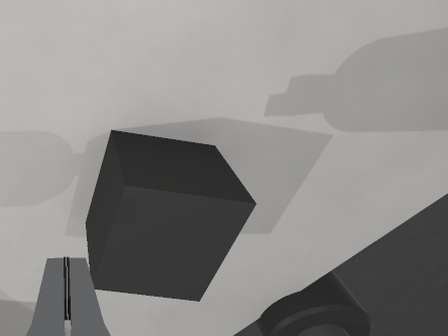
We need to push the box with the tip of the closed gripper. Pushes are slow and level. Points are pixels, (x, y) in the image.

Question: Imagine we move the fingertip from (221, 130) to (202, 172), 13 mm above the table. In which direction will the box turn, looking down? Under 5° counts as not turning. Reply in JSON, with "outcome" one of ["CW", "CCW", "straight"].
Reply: {"outcome": "CW"}
